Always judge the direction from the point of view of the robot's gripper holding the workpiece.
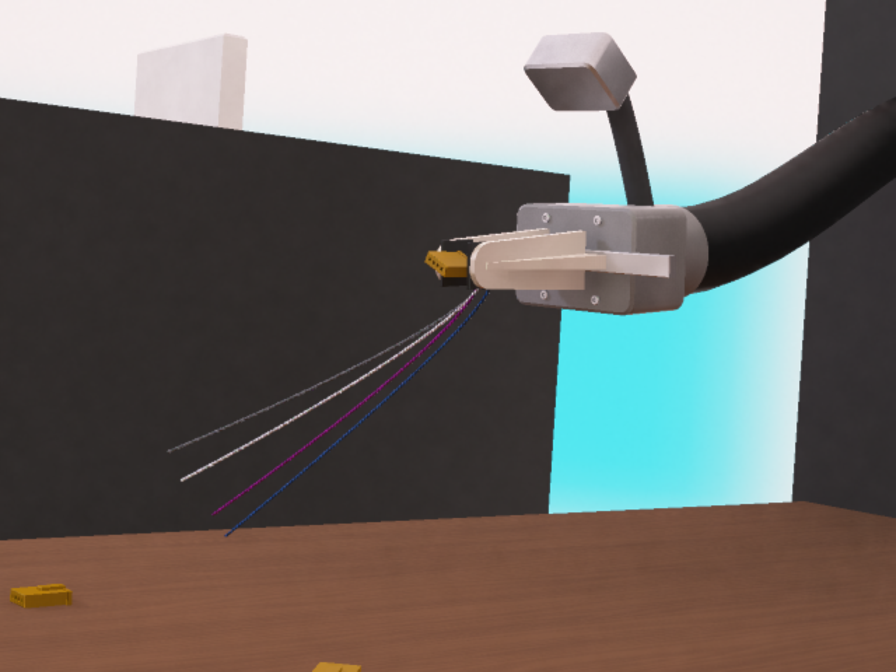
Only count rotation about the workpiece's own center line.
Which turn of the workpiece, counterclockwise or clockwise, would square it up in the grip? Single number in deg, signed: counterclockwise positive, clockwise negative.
-24.1

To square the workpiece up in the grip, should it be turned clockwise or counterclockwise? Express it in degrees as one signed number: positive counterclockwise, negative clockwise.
-24.1
